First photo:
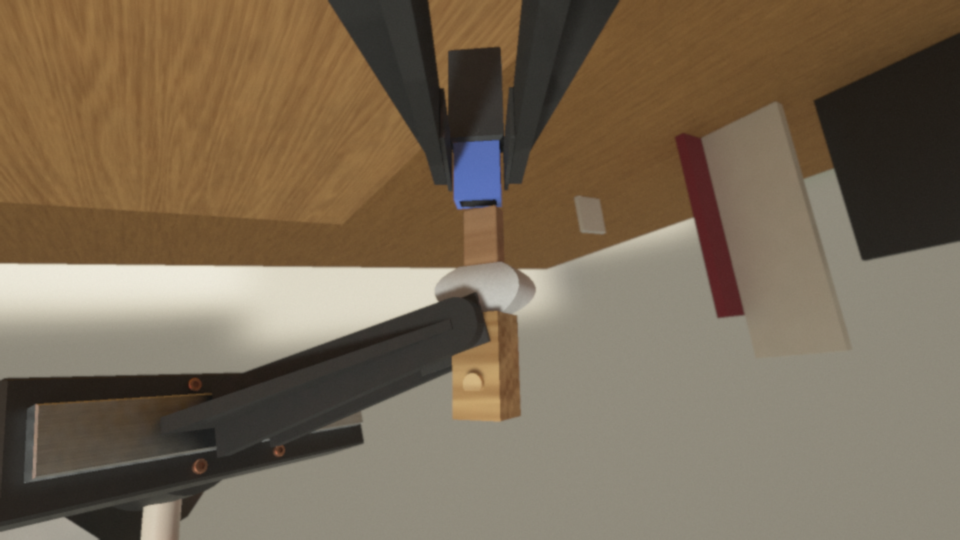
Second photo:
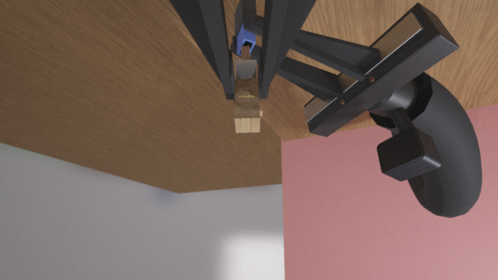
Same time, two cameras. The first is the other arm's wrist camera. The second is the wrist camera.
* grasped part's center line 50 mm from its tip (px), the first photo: [486, 368]
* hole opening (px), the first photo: [478, 203]
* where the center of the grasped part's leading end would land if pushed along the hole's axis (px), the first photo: [483, 203]
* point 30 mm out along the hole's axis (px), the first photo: [480, 294]
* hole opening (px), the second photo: [246, 48]
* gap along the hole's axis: 2.7 mm
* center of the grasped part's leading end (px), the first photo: [483, 211]
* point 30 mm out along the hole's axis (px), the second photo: [247, 78]
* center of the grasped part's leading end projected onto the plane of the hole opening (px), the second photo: [245, 50]

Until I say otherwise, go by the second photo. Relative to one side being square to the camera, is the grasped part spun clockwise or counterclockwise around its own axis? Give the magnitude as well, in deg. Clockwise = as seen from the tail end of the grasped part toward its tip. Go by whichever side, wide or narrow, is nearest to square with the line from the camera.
0°
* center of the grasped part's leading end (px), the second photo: [245, 52]

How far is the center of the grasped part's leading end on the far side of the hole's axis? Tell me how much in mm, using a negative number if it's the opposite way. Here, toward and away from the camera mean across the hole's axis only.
1.4
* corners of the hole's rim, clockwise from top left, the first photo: [458, 200], [496, 199], [497, 205], [461, 207]

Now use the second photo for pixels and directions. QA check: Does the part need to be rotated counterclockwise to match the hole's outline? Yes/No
No

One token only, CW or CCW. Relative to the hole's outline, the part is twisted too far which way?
CCW
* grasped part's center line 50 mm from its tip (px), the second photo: [247, 106]

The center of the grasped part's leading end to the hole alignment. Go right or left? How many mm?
right, 0.6 mm

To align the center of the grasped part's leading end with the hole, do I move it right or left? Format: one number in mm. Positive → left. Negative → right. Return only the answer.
-0.6
